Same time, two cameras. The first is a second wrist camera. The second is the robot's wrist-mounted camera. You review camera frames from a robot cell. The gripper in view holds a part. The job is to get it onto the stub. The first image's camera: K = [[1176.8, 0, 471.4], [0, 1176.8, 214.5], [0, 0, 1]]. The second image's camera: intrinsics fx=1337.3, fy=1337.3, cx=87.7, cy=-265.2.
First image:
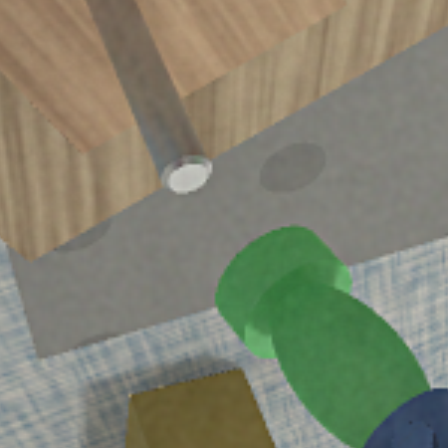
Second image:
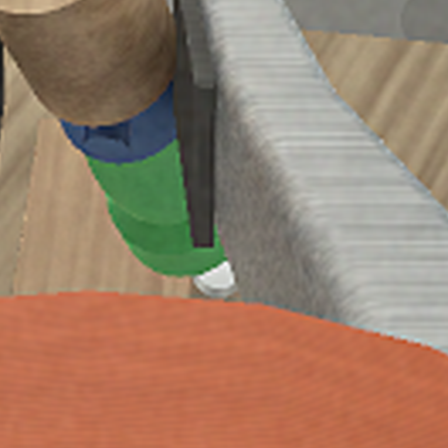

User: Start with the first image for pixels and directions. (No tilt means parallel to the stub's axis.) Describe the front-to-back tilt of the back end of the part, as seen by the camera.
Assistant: Leaning toward the camera
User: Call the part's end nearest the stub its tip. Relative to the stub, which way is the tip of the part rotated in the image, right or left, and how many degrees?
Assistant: Left, 13 degrees
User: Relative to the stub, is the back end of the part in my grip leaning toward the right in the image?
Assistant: Yes
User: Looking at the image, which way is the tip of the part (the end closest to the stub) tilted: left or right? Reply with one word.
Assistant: left
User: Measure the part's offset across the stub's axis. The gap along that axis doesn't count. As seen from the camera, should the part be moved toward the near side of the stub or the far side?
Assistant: far
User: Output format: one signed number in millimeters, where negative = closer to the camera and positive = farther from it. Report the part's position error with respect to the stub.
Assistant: -2
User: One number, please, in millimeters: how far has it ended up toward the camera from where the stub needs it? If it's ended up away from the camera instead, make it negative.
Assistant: +2 mm
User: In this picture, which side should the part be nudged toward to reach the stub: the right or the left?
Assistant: It should be nudged toward the left.
